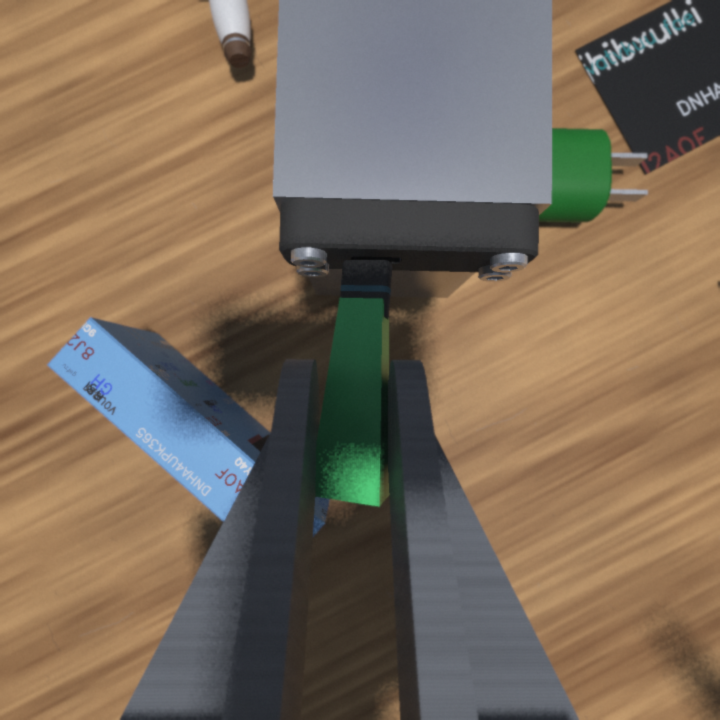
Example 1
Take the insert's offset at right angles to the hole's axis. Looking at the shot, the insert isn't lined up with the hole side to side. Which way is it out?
Left
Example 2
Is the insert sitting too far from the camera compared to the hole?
No
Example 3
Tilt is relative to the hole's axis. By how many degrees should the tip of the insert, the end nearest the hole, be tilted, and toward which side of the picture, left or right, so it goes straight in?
3.0° to the left
